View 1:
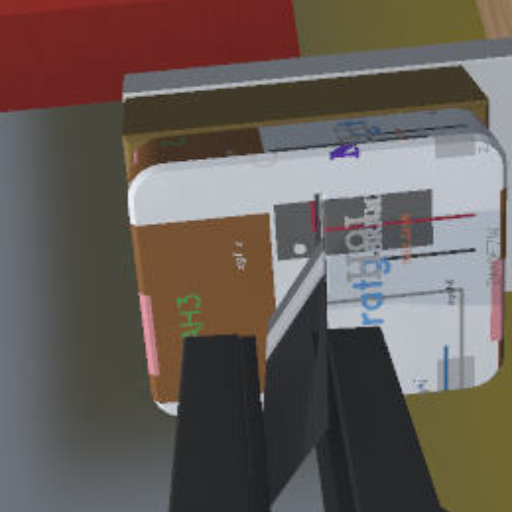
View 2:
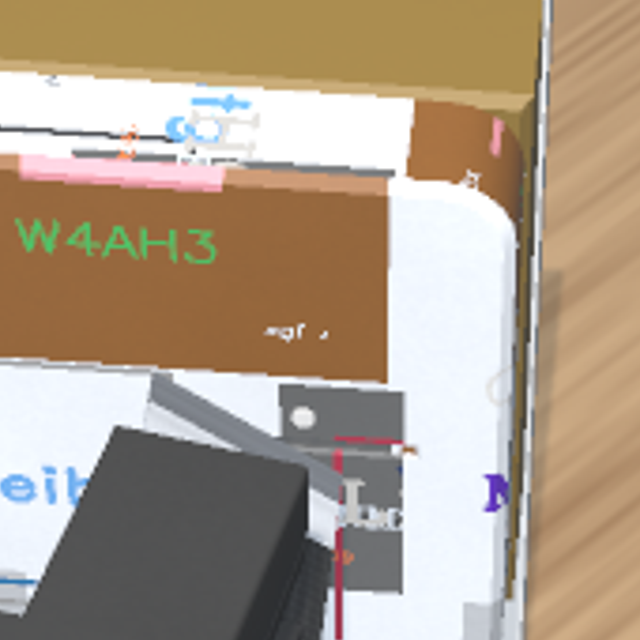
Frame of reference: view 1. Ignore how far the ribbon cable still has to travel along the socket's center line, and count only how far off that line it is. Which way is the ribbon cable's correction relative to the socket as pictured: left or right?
Right

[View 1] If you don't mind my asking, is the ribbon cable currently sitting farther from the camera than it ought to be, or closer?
farther

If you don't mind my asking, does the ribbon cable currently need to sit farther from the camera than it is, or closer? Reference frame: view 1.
closer

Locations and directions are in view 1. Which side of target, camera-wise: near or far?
Far.

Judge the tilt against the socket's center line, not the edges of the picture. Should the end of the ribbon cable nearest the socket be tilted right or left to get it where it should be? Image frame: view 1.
left

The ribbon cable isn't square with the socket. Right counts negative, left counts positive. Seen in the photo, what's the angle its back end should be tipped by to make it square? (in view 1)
-9°

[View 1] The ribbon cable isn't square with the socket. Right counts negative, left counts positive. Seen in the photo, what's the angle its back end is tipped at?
9°

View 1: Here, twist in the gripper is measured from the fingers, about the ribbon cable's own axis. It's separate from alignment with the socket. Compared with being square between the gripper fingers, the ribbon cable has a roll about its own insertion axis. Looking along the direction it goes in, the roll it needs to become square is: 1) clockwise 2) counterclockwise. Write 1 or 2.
2

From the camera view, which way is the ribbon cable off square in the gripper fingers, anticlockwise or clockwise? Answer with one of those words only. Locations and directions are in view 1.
clockwise

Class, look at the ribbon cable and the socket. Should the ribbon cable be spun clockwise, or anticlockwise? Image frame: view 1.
anticlockwise

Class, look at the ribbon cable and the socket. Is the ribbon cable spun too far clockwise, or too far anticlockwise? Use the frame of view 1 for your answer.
clockwise

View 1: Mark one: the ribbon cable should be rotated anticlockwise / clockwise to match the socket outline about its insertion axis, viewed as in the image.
anticlockwise

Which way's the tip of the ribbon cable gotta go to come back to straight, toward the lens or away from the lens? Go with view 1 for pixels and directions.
Toward

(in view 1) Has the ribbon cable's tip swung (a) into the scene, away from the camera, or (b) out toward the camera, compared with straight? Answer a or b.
a
